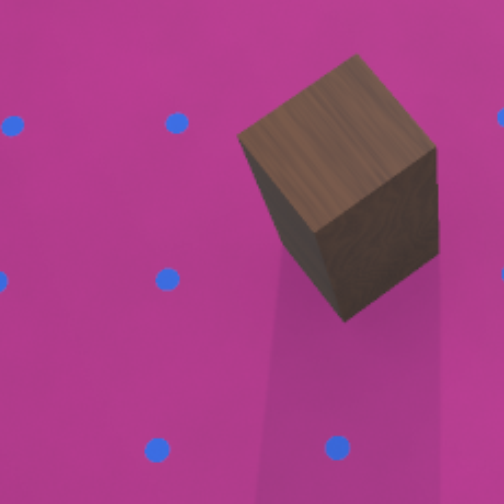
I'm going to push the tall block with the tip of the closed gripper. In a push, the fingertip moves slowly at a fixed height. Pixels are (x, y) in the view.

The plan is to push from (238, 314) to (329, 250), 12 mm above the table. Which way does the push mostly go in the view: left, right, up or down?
right

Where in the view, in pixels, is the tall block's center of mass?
(350, 201)

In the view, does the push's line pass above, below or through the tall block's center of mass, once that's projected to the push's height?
Through it

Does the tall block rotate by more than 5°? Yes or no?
No
